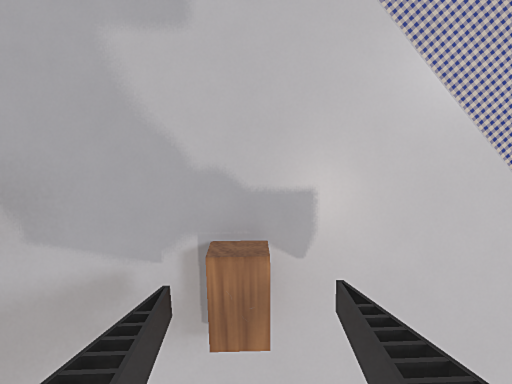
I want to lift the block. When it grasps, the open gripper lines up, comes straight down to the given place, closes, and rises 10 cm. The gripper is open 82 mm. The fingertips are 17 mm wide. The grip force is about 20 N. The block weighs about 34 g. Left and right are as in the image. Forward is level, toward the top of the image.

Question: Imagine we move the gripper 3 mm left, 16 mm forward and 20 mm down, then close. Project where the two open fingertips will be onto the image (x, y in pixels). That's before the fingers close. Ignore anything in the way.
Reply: [173, 255] and [322, 251]

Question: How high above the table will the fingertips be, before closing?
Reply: 29 mm

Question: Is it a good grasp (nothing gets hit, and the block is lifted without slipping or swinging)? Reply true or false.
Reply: false

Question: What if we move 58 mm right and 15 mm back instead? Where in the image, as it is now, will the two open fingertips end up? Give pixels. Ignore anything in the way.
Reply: [288, 327] and [447, 321]
